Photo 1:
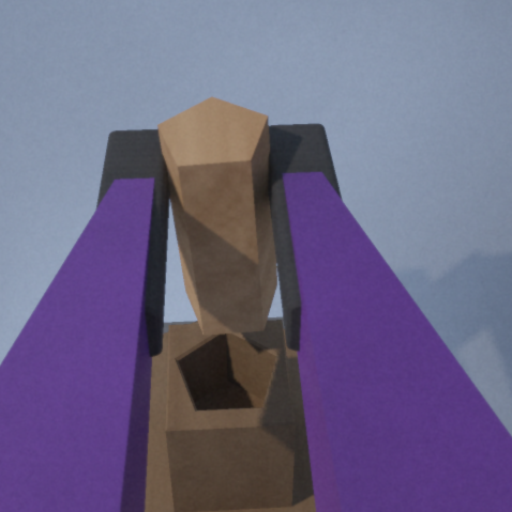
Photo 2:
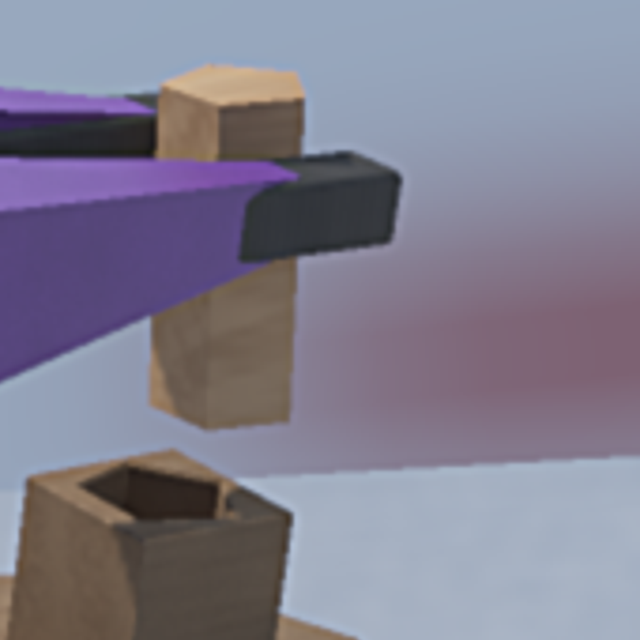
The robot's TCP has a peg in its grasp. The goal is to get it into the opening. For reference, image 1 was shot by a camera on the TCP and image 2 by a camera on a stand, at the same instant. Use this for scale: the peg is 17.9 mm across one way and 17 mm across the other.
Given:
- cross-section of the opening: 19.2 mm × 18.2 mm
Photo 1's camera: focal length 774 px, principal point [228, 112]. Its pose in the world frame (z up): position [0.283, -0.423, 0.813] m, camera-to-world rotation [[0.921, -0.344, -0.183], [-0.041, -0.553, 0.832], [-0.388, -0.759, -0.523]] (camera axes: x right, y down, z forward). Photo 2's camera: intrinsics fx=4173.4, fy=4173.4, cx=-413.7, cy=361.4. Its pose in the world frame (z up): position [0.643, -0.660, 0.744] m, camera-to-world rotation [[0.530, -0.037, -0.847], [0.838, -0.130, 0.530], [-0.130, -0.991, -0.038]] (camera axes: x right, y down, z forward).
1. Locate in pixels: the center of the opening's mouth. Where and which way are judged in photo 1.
[227, 370]

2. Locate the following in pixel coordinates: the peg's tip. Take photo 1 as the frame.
[232, 299]

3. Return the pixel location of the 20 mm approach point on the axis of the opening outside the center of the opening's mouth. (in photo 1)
[225, 296]

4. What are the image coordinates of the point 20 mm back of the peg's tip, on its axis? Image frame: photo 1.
[223, 226]

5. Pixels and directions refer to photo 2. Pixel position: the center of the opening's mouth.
[159, 492]

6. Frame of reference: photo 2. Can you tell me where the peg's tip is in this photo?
[224, 406]

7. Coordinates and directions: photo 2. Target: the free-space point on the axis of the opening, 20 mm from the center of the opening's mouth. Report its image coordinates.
[179, 342]

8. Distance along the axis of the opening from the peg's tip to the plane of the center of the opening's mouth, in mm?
10.9 mm

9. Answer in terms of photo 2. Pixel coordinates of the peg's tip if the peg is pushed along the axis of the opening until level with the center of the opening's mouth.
[213, 487]

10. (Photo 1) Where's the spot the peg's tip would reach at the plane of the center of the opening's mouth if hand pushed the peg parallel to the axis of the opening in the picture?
[233, 338]

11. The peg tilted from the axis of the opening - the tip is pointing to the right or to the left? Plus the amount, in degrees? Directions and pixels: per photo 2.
5.0° right

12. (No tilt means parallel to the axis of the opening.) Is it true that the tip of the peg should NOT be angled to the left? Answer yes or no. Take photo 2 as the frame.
no

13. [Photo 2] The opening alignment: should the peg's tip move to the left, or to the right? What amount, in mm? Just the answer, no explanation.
6.4 mm left

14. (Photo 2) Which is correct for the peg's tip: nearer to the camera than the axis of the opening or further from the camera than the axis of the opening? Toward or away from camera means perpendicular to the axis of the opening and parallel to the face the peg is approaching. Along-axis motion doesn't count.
further

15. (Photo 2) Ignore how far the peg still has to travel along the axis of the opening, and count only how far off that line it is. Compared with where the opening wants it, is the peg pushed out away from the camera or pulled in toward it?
Pushed out

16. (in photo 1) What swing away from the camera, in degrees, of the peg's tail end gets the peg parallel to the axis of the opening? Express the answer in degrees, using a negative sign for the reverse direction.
3.8

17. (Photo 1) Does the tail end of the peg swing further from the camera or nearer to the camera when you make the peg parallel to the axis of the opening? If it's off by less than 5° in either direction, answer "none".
none
